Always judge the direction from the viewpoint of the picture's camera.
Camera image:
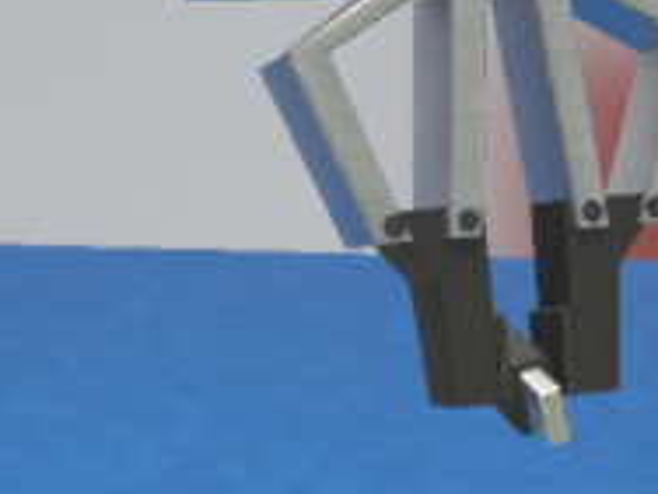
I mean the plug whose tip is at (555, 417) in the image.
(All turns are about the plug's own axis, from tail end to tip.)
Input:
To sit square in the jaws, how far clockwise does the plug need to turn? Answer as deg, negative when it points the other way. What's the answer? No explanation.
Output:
15
